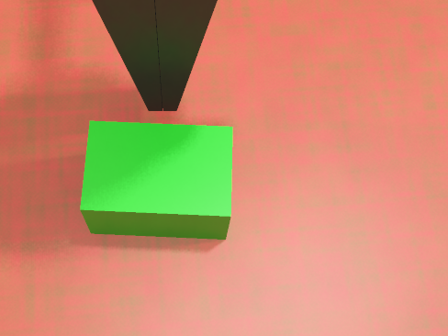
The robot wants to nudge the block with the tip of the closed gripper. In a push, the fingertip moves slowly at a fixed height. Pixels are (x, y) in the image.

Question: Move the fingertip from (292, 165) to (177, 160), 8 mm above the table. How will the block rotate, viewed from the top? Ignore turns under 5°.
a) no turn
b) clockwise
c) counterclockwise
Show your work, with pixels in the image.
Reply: In the image, it goes mostly left.
The center of mass is at (159, 181). Projected to the push's height, it's at (160, 188).
The push's line passes above the center of mass.
Pushing left, above the center of mass, turns it counterclockwise.
Answer: c
